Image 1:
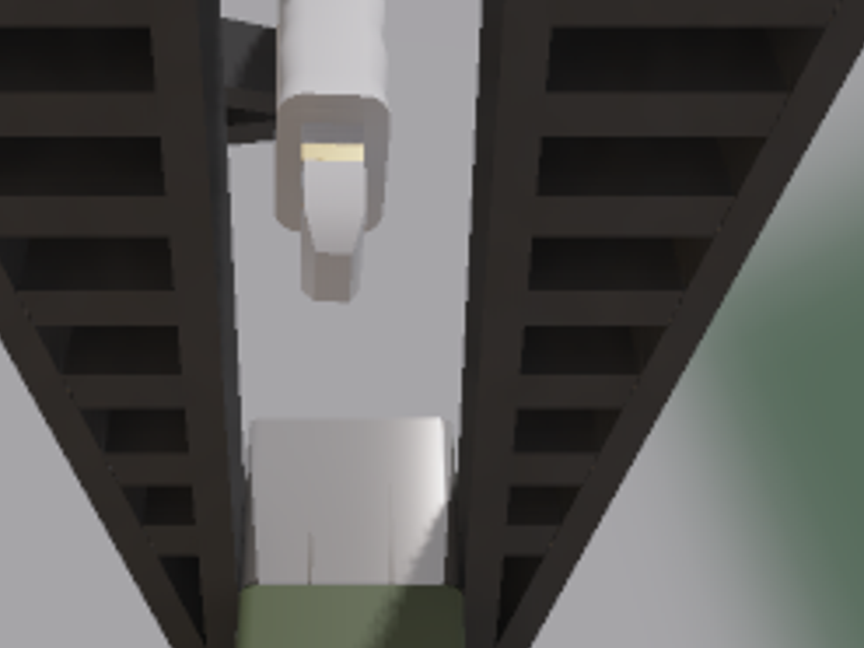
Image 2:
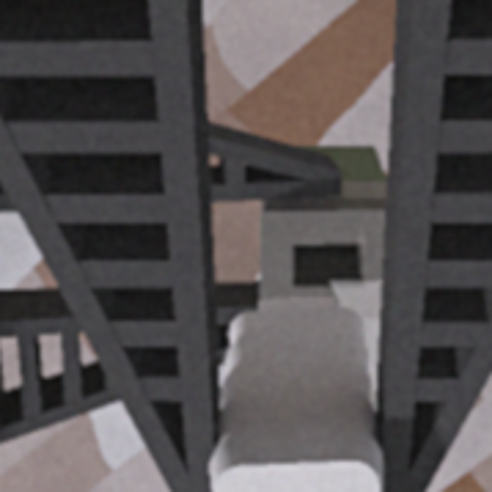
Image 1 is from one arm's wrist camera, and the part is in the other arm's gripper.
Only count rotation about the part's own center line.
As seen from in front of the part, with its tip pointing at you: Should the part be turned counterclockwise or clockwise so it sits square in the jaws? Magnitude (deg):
3 deg counterclockwise
